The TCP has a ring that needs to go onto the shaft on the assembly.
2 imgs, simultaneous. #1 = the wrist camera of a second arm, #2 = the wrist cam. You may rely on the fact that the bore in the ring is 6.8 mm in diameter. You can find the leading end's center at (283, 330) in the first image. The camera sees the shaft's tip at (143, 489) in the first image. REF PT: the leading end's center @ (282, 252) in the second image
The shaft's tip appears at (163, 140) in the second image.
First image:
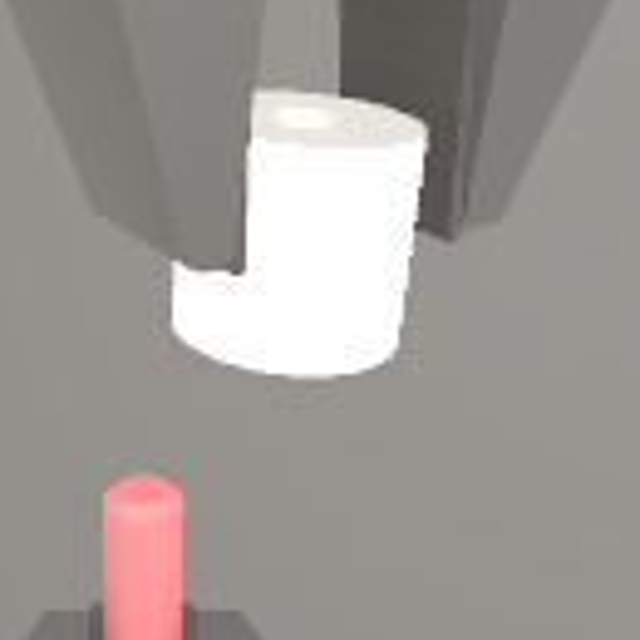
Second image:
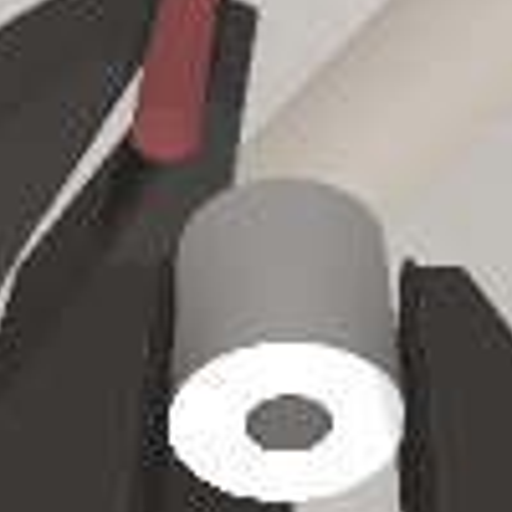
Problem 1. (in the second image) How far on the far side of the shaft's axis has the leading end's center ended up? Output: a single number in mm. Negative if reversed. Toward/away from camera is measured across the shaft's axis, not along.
0.6
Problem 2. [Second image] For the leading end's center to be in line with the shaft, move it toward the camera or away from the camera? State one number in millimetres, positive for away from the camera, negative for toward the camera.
-0.6
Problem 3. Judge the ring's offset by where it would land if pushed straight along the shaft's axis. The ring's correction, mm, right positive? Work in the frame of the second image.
-11.5 mm
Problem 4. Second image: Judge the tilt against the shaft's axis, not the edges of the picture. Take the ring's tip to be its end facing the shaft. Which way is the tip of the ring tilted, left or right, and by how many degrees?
Left, 4 degrees
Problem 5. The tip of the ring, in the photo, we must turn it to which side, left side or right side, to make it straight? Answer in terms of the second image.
right
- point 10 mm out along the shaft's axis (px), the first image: (143, 372)
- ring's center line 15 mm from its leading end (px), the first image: (303, 144)
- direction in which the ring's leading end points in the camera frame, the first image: [-0.07, 0.94, 0.33]
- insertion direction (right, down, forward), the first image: [0.00, 0.94, 0.33]
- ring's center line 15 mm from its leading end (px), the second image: (286, 401)
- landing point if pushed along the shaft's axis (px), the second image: (286, 158)
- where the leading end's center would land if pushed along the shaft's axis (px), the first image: (278, 467)
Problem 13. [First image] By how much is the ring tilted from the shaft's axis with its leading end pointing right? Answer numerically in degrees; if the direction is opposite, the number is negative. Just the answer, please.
-4
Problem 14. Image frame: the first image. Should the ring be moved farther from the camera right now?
No
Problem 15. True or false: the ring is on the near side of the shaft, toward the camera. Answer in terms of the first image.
False
